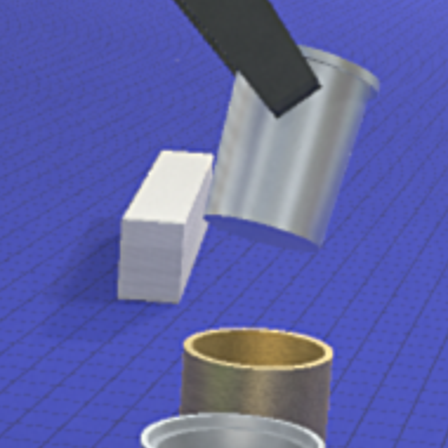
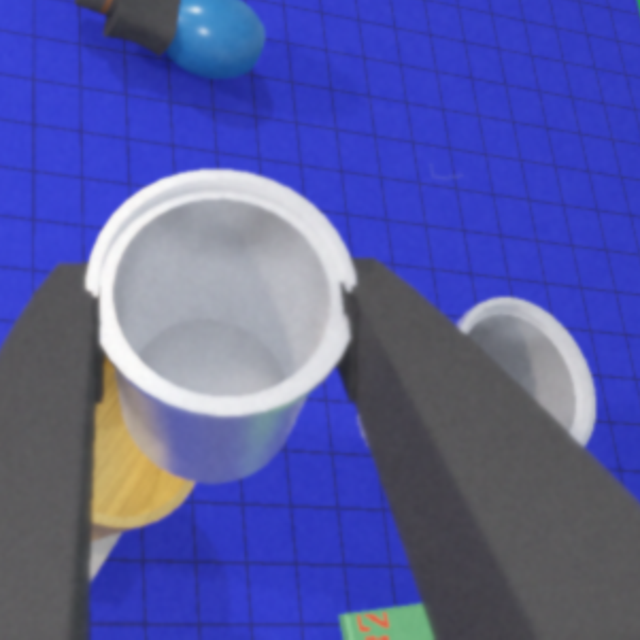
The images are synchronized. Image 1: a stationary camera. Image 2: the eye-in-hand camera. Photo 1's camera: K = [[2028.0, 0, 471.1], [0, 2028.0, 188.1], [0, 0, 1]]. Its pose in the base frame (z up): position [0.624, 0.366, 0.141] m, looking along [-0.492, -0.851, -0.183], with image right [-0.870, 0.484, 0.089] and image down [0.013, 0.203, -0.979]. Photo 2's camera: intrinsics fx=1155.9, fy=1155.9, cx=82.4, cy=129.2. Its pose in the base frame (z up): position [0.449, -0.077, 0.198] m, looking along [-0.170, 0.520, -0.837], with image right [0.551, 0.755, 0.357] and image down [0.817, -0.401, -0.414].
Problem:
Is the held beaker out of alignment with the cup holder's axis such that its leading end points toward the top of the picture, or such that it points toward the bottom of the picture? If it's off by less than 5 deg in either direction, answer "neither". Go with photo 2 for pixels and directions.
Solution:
down
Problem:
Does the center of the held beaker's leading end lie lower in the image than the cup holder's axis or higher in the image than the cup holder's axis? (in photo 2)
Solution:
lower
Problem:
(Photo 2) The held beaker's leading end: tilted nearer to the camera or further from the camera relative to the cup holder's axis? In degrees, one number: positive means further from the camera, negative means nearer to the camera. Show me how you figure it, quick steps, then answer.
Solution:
Leading end at (207, 396)
30 mm back along its center line: (218, 305)
If it were straight, that would be at (322, 339)
The difference has a component of 62.7 px nearer to the camera
At about 7.09 px/mm, that's 62.7 / 7.09 = 8.8 mm
Its rear end leans asin(8.8 / 30) = 17° that way, so its leading end points further from the camera
Answer: 17
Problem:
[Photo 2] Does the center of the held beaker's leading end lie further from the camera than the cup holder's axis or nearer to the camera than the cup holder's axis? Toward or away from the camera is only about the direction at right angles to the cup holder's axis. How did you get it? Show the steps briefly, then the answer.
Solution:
Photo 2: leading end at (207, 396), cup holder at (118, 426)
Photo 1: leading end at (261, 233), cup holder at (258, 348)
Let g be the gap along the axis, d the offset away from photo 2's camera, and s the offset downward in photo 2
s ≈ 1.9 mm
In photo 2 it looks 12.9 mm out along the axis: 0.43 g + 0.9 d - 0.01 s = 12.9
In photo 1 it looks 22.7 mm out along the axis: 0.96 g - 0.26 d - 0.07 s = 22.7
Solving: g = 24.5 mm, d = 2.6 mm
Answer: further
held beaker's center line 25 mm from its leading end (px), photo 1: (294, 115)
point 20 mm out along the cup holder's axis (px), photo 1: (265, 251)
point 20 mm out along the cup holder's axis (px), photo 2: (172, 397)
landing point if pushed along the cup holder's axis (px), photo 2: (137, 430)
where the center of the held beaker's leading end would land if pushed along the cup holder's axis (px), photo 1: (252, 351)
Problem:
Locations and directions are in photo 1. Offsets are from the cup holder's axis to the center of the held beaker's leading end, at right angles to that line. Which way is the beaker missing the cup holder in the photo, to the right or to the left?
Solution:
It's missing it to the left.
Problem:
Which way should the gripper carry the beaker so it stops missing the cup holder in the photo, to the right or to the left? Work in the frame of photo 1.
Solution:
It should carry it to the right.
